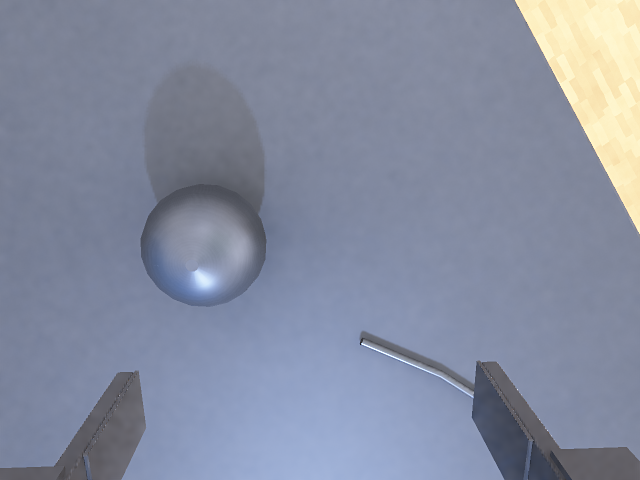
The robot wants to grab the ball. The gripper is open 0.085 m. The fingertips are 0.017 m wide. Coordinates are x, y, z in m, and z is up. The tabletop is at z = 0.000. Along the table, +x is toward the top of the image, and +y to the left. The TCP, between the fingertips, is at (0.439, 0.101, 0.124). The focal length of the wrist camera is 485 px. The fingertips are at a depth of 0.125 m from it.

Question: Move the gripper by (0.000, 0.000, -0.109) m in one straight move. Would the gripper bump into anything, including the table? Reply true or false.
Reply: true
